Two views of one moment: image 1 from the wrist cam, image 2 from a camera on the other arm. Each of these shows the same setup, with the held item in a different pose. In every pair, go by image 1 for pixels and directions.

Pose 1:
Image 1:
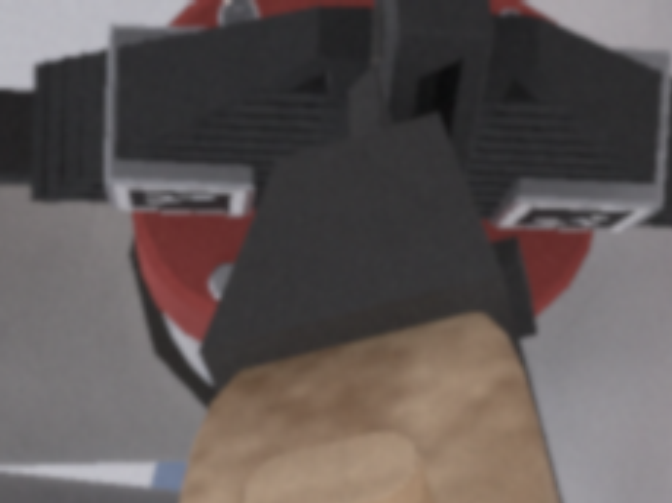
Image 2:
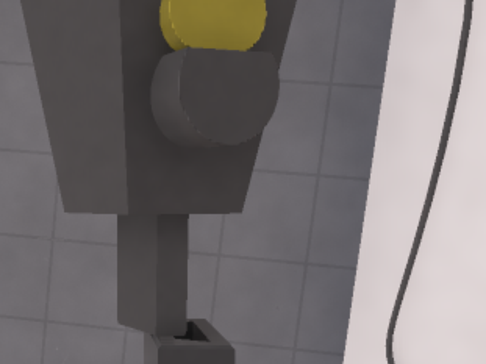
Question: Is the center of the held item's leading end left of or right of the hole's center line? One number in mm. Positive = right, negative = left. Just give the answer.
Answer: -4.5
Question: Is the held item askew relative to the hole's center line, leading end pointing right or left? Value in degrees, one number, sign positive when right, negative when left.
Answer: 0
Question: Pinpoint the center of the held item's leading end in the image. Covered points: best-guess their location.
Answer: (379,133)

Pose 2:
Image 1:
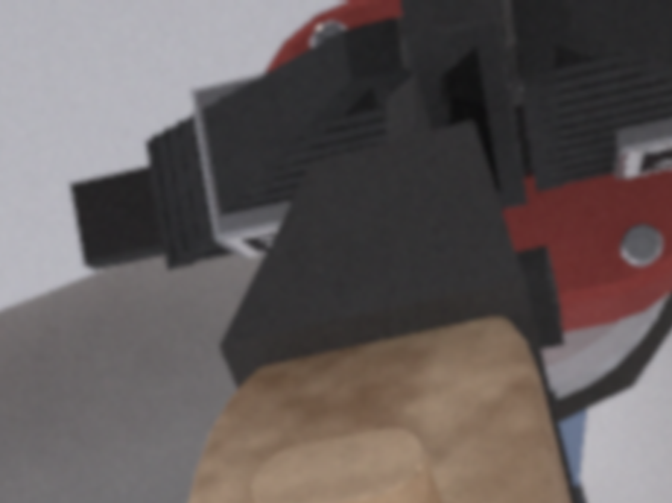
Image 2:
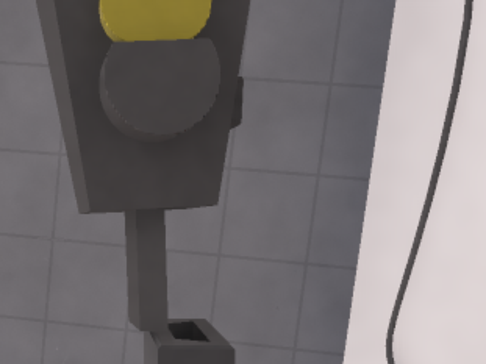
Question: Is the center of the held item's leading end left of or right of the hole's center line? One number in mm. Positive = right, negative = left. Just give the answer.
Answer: -4.7
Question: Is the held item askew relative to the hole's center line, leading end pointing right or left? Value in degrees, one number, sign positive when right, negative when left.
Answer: 3
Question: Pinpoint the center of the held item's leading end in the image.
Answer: (418,141)
